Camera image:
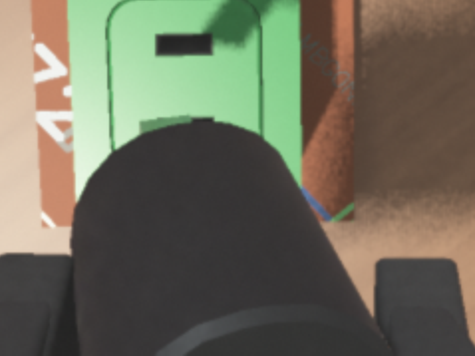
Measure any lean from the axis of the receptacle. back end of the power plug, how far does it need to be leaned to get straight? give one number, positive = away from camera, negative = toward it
+4°
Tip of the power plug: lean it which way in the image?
Right
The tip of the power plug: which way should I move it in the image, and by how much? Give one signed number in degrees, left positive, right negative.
-13°
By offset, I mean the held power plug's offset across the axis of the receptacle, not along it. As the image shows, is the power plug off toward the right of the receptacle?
No
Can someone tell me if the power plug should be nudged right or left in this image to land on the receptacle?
It should be nudged right.
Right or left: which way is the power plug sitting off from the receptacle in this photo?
left
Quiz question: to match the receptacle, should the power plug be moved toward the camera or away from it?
Toward it
